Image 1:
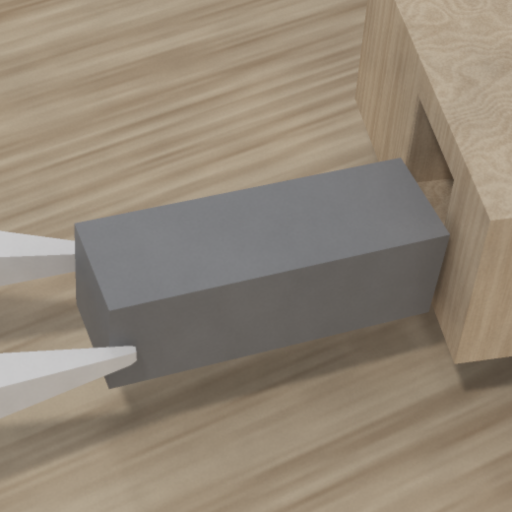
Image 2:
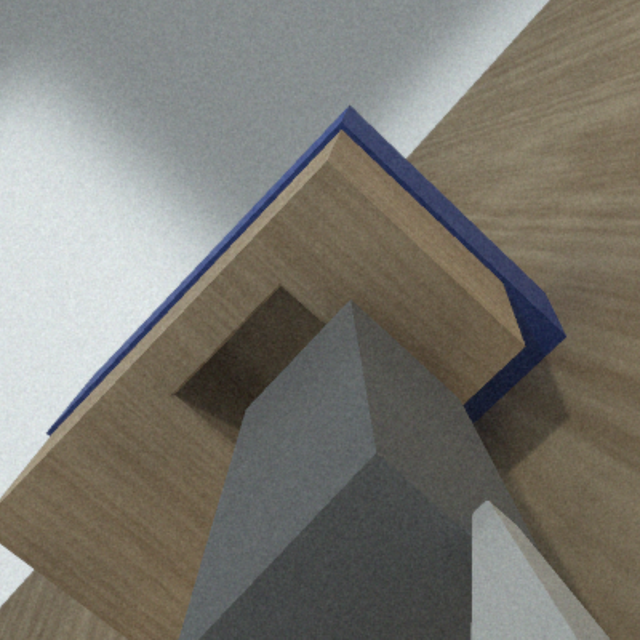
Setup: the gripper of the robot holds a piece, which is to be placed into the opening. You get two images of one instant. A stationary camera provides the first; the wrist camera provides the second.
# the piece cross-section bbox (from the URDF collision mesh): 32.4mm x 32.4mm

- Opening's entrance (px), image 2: (286, 393)
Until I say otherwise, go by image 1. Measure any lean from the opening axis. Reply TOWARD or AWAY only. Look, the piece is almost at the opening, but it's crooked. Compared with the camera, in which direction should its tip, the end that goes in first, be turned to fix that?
TOWARD
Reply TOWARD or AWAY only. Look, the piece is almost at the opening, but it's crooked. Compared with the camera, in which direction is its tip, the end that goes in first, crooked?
AWAY
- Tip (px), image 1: (414, 235)
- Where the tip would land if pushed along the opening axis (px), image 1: (430, 233)
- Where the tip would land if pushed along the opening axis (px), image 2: (355, 394)
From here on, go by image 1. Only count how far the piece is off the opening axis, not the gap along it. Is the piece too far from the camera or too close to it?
Too far from the camera, by 1.0 mm.
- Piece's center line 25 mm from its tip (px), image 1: (336, 252)
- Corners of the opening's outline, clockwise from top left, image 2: (280, 286), (399, 391), (292, 494), (173, 396)
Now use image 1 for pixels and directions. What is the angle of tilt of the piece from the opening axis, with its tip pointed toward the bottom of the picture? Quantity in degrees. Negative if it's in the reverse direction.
-5.2
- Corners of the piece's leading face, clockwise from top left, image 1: (400, 157), (450, 234), (428, 312), (383, 235)
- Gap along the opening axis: 4.8 mm
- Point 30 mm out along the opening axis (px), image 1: (326, 193)
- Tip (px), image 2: (353, 404)
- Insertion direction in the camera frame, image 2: [-0.02, -0.27, 0.96]
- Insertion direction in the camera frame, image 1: [0.98, -0.12, 0.17]
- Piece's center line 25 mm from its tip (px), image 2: (358, 441)
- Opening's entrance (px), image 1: (426, 182)
